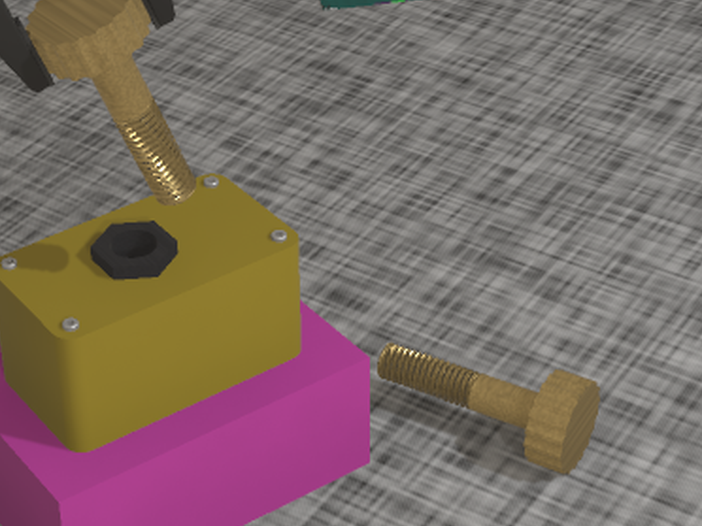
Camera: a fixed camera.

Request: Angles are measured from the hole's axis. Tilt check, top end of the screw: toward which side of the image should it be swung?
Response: Right
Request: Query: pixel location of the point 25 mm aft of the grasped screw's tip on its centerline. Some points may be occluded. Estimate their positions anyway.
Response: [140, 122]
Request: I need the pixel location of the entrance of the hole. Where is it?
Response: [133, 243]
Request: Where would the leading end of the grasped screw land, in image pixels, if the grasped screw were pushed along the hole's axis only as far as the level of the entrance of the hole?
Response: [182, 275]
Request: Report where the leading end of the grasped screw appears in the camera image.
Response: [176, 191]
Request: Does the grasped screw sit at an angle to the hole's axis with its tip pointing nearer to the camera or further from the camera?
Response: further
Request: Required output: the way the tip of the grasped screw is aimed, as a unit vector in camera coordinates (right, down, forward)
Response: [0.39, 0.72, 0.58]
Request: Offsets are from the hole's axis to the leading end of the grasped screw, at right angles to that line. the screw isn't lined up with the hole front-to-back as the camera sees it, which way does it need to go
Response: back, away from the camera
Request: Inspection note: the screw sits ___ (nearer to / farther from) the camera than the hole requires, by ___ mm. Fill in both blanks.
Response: Nearer to, 17 mm
